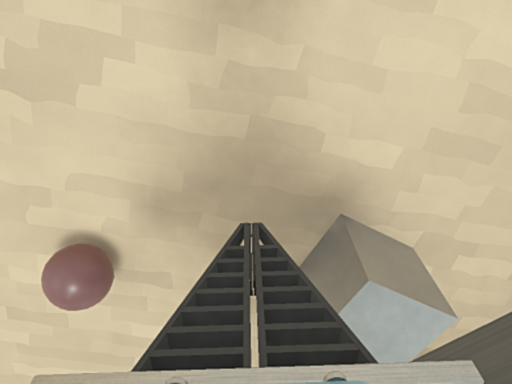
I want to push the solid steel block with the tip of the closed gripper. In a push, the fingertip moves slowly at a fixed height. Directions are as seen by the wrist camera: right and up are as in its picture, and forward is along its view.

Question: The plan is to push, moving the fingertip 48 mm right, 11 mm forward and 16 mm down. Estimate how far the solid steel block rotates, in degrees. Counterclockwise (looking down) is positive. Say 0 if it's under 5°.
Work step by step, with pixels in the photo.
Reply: The push goes from [251, 229] to [361, 263].
In the photo, it goes mostly right.
The center of mass is at [365, 292]. Projected to the push's height, it's at [367, 296].
The push's line passes above the center of mass.
Pushing right, above the center of mass, turns it clockwise.
Answer: -28

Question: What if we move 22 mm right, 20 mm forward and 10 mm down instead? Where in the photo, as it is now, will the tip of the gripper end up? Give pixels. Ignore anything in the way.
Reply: [299, 247]

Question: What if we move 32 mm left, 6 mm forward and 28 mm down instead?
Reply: [176, 295]

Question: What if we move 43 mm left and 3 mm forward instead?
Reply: [146, 229]

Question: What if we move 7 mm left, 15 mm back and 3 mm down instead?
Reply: [230, 242]

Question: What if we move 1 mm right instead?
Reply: [252, 229]
